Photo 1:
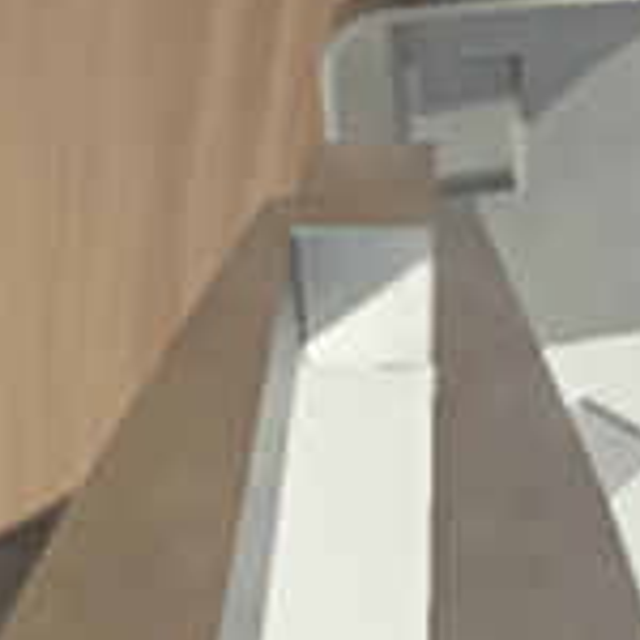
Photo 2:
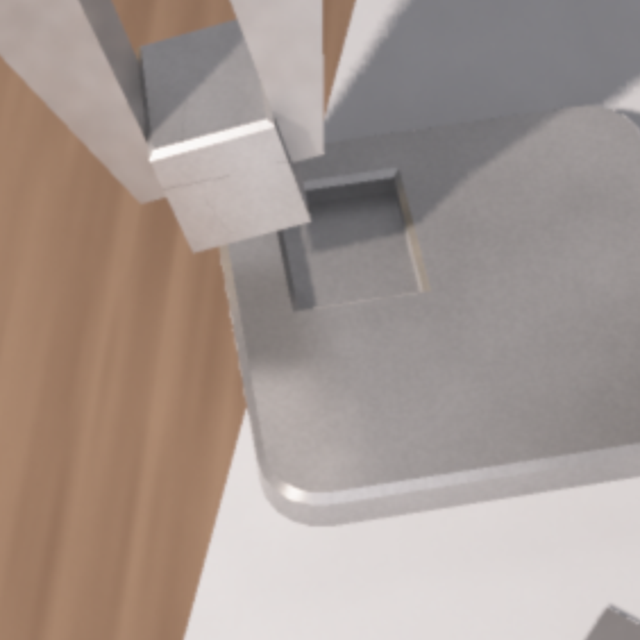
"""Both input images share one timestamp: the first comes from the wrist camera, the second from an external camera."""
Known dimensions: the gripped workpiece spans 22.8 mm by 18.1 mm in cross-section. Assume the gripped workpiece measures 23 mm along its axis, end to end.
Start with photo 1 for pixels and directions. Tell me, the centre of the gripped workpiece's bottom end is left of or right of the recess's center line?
left

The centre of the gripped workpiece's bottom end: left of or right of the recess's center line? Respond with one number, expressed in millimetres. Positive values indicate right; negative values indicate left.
-15.2

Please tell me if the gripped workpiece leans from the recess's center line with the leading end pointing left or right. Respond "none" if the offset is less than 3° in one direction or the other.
right

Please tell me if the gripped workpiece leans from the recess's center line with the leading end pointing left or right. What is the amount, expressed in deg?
right, 11°

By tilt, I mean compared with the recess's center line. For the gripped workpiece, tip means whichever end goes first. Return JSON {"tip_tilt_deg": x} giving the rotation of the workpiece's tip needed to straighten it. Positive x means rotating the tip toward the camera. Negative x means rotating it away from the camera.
{"tip_tilt_deg": 3}

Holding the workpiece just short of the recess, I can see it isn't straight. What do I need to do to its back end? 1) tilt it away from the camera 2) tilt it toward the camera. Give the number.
1

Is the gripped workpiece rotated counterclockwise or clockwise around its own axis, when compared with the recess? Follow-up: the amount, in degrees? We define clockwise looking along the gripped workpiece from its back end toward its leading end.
clockwise, 1°

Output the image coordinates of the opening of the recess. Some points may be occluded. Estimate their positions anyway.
(458, 135)

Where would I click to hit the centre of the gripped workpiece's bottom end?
(374, 205)

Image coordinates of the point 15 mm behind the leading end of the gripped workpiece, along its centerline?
(369, 267)

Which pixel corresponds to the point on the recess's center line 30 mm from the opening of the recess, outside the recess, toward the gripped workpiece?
(502, 245)

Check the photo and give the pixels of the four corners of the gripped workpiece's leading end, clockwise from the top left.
(314, 143), (430, 142), (432, 263), (323, 263)

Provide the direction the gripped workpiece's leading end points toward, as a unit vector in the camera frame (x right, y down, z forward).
[0.00, -0.58, 0.82]

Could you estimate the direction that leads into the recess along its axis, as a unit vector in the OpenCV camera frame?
[-0.20, -0.57, 0.80]

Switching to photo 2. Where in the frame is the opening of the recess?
(347, 237)

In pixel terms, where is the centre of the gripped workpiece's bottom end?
(244, 184)

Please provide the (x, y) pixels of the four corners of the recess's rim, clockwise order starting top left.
(274, 190), (393, 172), (423, 287), (298, 306)

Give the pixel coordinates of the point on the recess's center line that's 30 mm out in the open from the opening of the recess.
(343, 103)

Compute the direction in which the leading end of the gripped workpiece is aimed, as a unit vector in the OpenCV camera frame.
[0.23, 0.54, 0.81]

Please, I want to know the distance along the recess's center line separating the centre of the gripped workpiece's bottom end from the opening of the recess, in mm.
16.0 mm

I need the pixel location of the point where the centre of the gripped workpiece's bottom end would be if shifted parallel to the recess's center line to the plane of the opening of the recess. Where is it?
(251, 252)

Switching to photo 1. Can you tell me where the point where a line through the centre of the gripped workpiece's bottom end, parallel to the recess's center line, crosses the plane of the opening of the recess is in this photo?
(359, 148)
